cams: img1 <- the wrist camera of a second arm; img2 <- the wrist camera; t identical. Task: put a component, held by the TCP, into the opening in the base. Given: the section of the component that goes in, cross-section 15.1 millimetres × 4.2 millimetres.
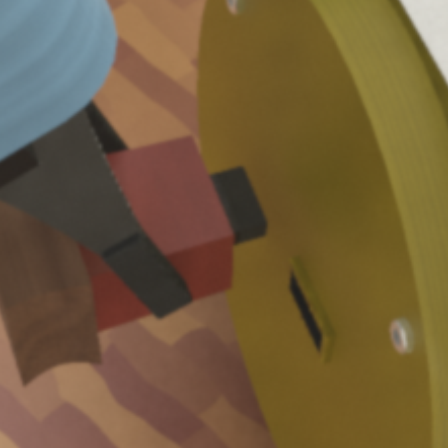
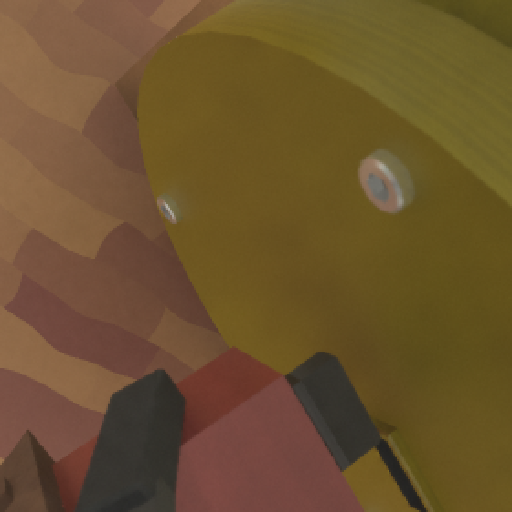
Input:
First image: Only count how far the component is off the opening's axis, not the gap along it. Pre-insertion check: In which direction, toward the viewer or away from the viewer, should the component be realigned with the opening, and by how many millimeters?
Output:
Toward the viewer, 5 mm

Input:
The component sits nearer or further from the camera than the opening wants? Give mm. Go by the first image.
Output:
Further, 5 mm.

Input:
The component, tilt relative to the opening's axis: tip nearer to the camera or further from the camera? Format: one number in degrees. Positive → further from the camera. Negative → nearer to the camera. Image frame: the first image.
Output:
-2.6

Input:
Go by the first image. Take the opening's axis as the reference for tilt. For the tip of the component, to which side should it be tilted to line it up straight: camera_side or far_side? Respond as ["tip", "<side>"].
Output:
["tip", "far_side"]

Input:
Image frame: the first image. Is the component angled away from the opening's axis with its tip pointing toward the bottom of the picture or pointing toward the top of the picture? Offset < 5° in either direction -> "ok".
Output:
ok

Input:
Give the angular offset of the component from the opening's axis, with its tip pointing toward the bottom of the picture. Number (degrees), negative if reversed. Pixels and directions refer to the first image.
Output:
-0.9
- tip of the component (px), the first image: [255, 200]
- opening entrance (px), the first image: [305, 311]
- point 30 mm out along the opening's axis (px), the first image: [163, 350]
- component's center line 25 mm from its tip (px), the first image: [136, 233]
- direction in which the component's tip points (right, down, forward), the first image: [0.95, -0.29, 0.08]
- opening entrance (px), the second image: [398, 474]
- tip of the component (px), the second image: [353, 395]
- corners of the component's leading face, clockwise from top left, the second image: [323, 351], [337, 357], [381, 438], [367, 429]
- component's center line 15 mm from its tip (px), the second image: [266, 459]
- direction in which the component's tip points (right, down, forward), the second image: [0.80, -0.58, 0.16]
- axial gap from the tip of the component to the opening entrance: 3 mm
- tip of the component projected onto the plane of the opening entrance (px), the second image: [370, 380]
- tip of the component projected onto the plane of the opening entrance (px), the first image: [270, 196]
